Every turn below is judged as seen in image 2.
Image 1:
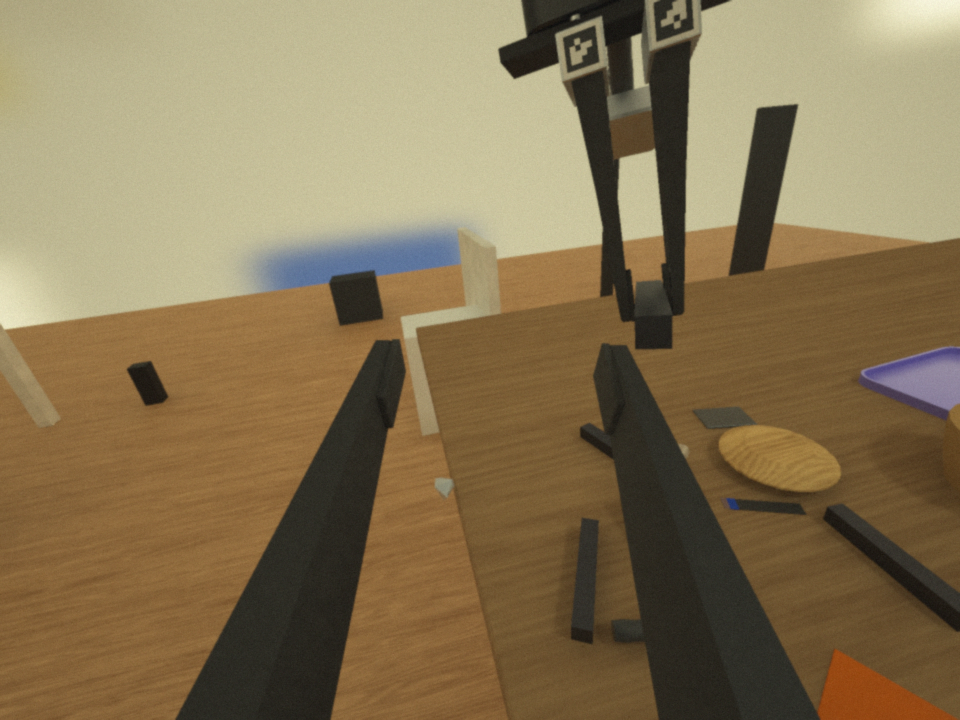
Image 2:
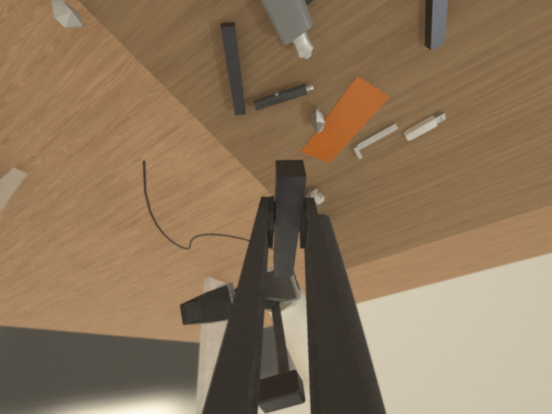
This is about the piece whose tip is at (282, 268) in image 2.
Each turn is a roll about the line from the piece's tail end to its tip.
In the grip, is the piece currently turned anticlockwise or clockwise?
Anticlockwise
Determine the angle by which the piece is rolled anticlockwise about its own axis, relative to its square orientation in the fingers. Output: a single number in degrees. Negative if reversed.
5
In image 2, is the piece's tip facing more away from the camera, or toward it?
Away
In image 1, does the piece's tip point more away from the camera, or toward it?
Toward
